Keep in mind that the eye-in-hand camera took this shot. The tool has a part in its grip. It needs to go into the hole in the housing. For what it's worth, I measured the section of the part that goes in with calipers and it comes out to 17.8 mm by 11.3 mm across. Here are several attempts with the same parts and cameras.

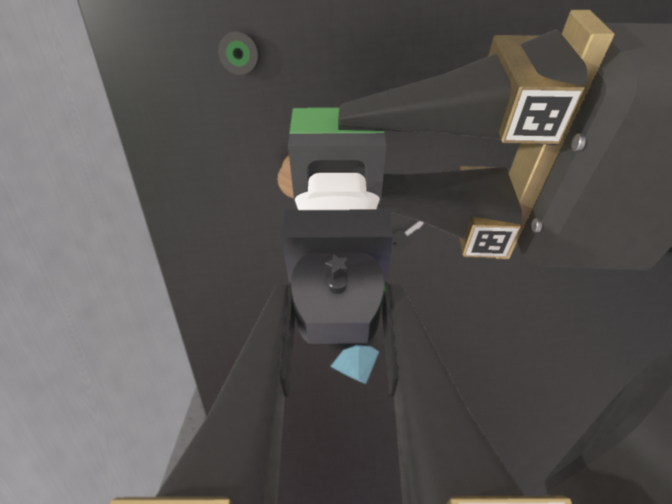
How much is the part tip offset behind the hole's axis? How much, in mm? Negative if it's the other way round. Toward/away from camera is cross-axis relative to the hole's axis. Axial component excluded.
-2
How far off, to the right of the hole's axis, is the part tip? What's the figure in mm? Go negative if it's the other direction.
0
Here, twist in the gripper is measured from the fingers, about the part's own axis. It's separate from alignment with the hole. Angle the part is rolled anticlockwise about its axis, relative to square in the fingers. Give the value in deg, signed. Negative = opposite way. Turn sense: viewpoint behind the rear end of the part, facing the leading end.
0
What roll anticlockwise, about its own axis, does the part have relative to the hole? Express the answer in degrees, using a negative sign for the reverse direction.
0
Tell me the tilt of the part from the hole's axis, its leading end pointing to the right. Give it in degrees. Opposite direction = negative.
0
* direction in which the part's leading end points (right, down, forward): [0.00, -0.75, 0.66]

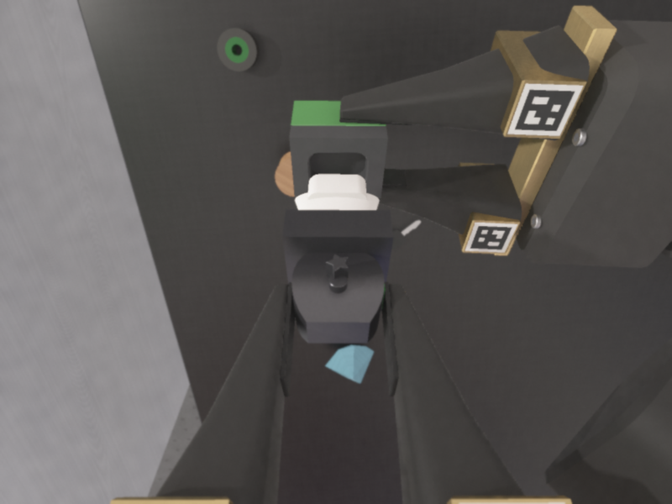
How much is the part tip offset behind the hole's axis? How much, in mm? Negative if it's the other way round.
0
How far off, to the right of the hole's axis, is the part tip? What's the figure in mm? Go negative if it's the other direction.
0
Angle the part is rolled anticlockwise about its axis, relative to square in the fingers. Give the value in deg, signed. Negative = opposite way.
-1
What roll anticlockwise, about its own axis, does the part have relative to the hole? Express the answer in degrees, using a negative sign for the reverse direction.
0
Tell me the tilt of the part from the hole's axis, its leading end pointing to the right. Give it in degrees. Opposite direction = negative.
0
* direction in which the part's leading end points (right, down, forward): [0.00, -0.74, 0.67]

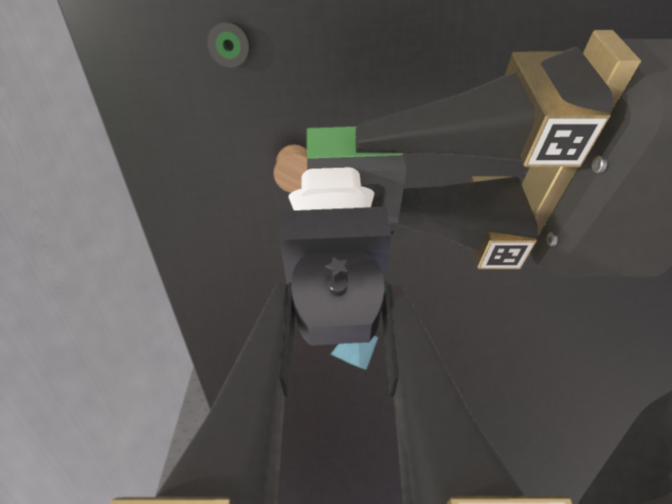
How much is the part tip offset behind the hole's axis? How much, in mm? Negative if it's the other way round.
-9
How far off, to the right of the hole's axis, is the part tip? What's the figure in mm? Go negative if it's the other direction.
-8
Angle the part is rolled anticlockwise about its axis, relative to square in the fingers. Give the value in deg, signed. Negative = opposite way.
0
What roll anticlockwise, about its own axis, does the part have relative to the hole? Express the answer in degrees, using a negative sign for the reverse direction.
0
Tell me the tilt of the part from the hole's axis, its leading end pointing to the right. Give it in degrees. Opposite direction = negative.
0
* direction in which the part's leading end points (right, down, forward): [-0.05, -0.78, 0.62]

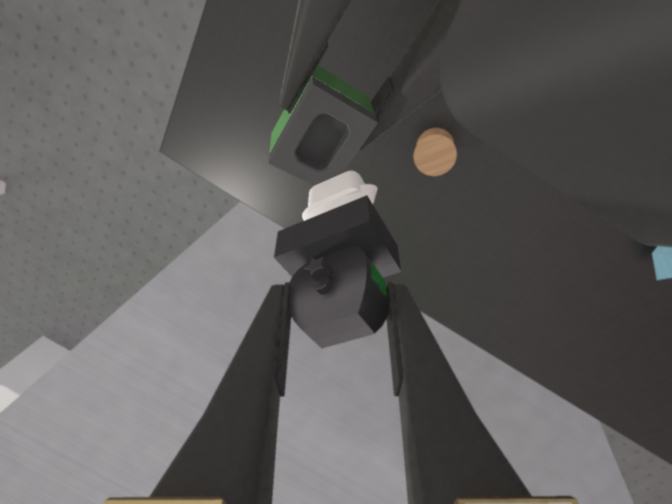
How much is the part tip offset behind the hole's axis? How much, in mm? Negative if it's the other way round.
9
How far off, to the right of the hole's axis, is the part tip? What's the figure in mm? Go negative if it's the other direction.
4
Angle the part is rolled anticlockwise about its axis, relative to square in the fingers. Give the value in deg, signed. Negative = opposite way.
28
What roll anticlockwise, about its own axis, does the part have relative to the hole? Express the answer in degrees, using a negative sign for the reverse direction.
-30
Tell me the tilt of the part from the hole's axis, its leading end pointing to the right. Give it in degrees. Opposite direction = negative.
5
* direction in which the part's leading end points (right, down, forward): [0.00, -0.72, 0.69]

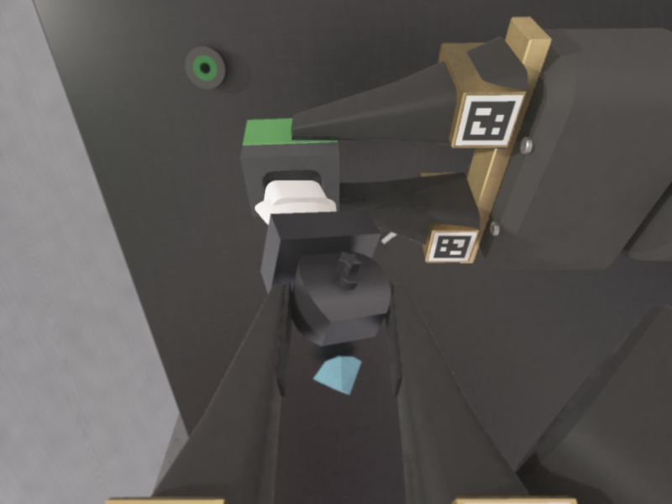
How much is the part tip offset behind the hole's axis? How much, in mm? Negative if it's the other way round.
-2
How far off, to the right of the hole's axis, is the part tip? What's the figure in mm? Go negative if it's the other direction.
0
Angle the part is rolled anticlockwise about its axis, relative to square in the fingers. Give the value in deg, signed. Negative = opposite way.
-15
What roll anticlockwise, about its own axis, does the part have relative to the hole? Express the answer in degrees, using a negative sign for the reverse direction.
-15
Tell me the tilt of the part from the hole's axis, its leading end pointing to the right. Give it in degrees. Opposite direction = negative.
-17
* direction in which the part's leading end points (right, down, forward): [-0.35, -0.68, 0.64]

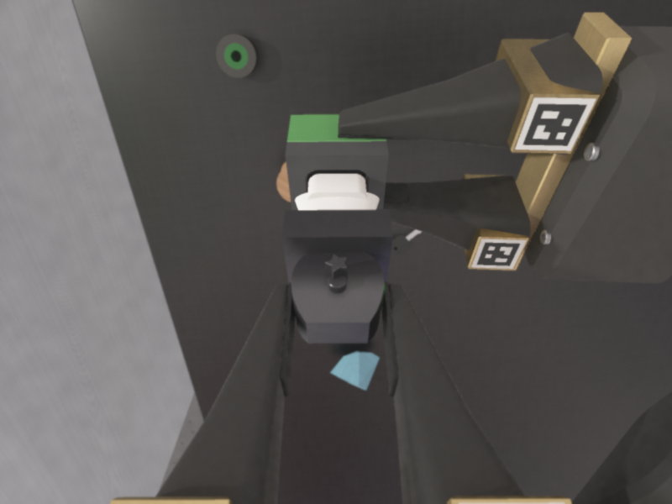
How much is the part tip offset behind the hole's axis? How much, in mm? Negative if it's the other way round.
0
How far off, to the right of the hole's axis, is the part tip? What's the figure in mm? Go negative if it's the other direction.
0
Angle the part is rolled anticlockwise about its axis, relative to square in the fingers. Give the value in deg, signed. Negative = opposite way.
0
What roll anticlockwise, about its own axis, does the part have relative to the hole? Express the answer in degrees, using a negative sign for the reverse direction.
0
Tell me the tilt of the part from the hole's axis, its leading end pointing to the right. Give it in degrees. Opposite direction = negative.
0
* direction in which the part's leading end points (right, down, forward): [0.00, -0.74, 0.67]

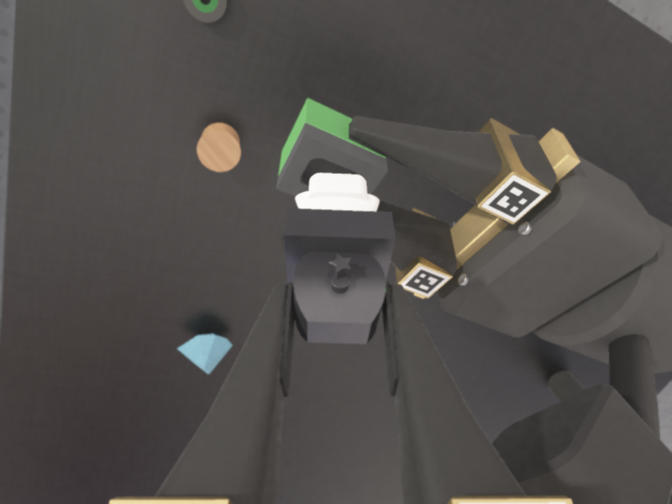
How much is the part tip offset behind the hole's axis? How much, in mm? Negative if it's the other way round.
-5
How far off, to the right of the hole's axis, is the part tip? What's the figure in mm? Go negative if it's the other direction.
2
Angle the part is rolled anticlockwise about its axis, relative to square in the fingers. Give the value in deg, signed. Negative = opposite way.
-4
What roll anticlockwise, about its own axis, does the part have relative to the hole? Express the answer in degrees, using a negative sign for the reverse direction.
24
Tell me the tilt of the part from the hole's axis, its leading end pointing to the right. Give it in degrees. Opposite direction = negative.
0
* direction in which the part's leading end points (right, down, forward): [0.00, -0.74, 0.67]

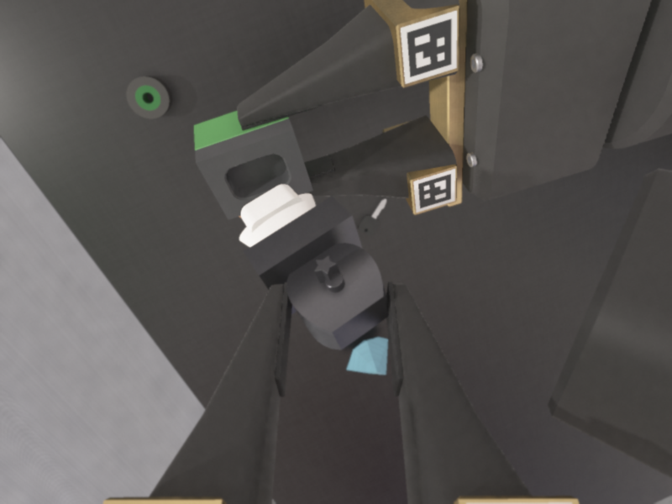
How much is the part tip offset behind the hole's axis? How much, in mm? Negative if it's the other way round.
5
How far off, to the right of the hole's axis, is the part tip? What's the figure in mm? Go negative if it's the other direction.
1
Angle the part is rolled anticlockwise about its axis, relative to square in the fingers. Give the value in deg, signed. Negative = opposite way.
16
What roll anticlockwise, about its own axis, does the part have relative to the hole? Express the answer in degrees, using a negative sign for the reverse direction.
3
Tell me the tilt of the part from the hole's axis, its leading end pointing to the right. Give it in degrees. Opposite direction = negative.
-16
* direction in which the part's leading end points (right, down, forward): [-0.52, -0.58, 0.63]
